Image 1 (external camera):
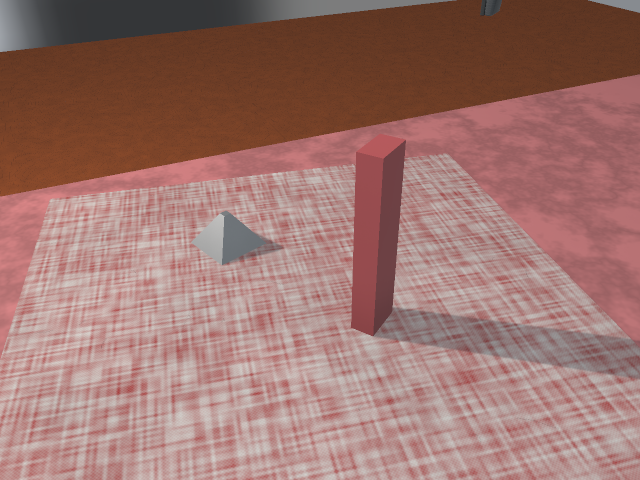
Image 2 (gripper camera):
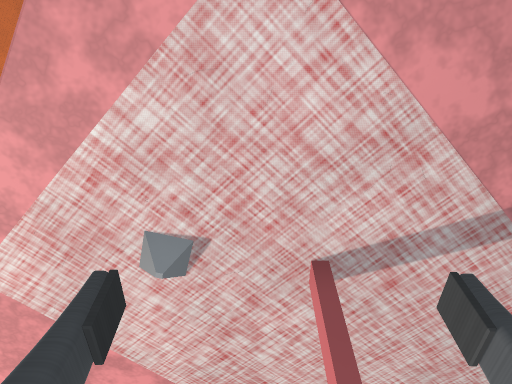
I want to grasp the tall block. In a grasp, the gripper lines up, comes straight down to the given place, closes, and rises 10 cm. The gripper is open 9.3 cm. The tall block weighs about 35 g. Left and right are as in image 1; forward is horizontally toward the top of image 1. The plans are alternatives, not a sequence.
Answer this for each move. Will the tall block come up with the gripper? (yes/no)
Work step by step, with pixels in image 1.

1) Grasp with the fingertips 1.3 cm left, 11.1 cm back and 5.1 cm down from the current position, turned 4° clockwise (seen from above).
Open fingertips: [337, 131] and [493, 175]
Their height above the table: 9.6 cm
Way in: clear.
Between the pads: nothing. They close 1.0 cm to the side of it.
Answer: no

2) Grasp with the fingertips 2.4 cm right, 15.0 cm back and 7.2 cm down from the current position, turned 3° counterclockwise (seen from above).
Open fingertips: [403, 202] and [591, 251]
Their height above the table: 7.4 cm
Way in: a finger hits the tall block at [399, 142].
Answer: no

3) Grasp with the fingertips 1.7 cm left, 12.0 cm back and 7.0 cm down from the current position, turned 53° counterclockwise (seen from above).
Open fingertips: [320, 208] and [476, 177]
Their height above the table: 7.6 cm
Way in: clear.
The fingers overlap it by 3.4 cm from their tips.
They only catch its edge, so the first finger pushes it aside.
Answer: no

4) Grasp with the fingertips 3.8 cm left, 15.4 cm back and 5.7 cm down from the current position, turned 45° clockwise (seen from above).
Open fingertips: [342, 161] and [399, 259]
Their height above the table: 8.9 cm
Way in: clear.
The fingers overlap it by 2.1 cm from their tips.
They only catch its edge, so the first finger pushes it aside.
Answer: no

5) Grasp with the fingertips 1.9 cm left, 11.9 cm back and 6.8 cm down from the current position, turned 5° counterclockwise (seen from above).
Open fingertips: [320, 170] and [485, 207]
Their height above the table: 7.9 cm
Way in: clear.
The fingers overlap it by 3.2 cm from their tips.
They meet a corner or a slope.
That's too steep for friction to hold.
Answer: no

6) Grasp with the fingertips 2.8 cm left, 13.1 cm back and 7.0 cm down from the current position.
Open fingertips: [307, 179] and [467, 227]
Their height above the table: 7.7 cm
Way in: clear.
The fingers overlap it by 3.4 cm from their tips.
Width at the pads: 1.3 cm
Once gripped, the pads press on it head-on.
Weight: about 35 g
Center of mass: [376, 241], 0.7 cm horizontally from the middle of where it's gripped
The pads can hold that.
Answer: yes
